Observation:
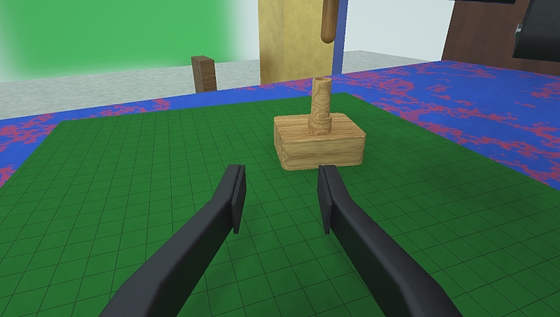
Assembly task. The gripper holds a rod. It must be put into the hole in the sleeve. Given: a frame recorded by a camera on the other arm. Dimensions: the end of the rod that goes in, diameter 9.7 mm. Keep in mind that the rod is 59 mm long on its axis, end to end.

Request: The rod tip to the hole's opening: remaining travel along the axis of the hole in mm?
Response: 23 mm
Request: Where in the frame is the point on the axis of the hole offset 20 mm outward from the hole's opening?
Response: (324, 47)
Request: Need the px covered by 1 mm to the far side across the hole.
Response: 0.3
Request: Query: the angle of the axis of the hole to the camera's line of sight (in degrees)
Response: 78
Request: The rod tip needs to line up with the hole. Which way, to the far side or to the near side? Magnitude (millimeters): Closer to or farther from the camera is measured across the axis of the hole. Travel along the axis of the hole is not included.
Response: Hard to tell from this view: probably between 10 mm to the near side and 4 mm to the far side. A closer look or another angle would help.
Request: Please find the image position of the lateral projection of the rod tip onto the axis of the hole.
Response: (324, 43)
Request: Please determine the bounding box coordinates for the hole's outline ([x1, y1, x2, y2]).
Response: [314, 77, 330, 80]
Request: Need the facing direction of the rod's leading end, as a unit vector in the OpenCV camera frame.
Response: [-0.02, 0.90, 0.43]
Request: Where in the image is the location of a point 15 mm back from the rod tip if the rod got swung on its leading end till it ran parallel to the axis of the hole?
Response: (329, 17)
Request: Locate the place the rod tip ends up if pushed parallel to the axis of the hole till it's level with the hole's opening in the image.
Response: (325, 79)
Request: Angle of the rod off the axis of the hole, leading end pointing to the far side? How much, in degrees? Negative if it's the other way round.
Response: -2
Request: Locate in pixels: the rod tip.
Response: (327, 43)
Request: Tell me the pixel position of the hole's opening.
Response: (322, 78)
